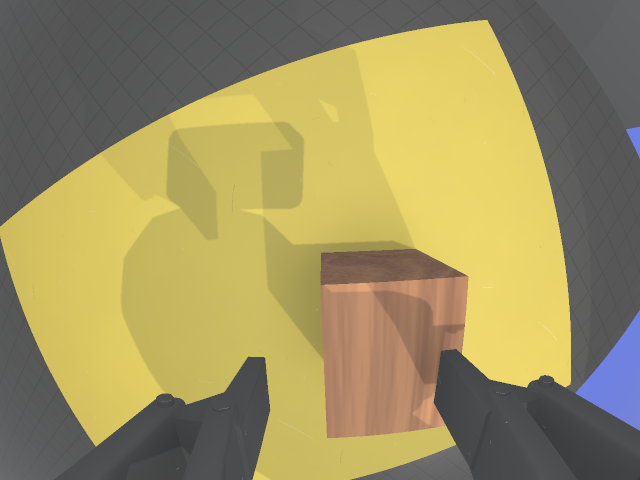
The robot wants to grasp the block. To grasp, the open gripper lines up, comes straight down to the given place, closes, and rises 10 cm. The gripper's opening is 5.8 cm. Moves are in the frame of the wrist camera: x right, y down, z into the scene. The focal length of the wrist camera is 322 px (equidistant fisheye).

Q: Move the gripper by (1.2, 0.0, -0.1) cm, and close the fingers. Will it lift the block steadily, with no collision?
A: No

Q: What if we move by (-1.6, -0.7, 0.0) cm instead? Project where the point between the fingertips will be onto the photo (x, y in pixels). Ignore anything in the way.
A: (305, 365)

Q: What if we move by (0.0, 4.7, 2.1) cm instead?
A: (346, 455)

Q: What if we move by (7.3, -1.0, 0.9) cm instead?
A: (527, 333)
